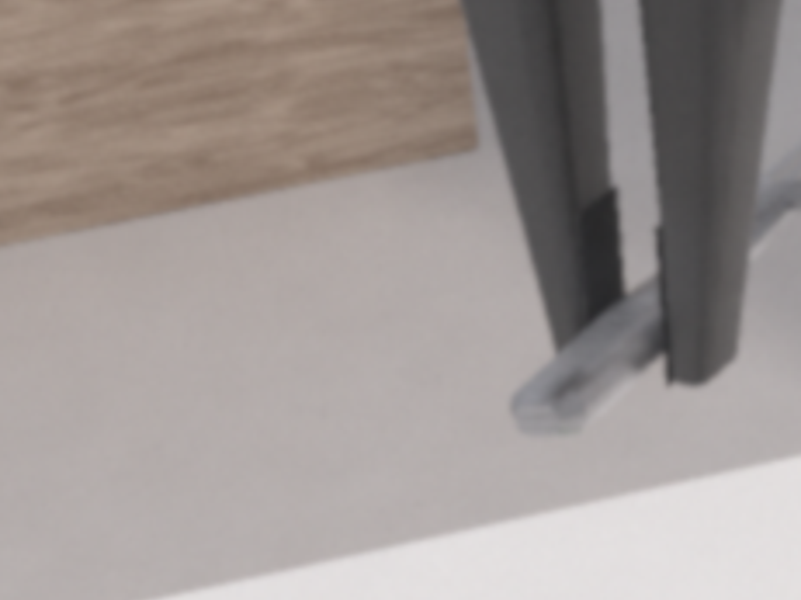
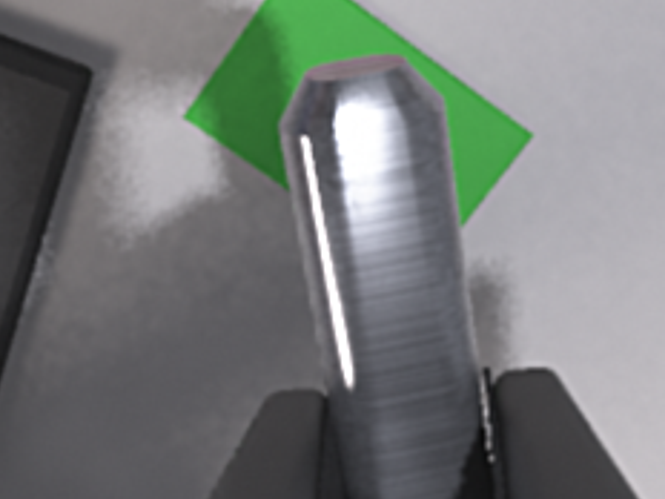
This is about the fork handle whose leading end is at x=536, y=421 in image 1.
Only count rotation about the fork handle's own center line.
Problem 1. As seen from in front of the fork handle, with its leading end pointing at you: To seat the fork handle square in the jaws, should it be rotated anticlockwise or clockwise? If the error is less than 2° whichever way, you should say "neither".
clockwise
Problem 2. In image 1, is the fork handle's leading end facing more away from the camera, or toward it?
toward
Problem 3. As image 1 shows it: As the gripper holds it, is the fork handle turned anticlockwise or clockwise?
anticlockwise
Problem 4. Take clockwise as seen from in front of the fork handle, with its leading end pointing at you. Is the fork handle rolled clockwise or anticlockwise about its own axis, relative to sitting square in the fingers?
anticlockwise
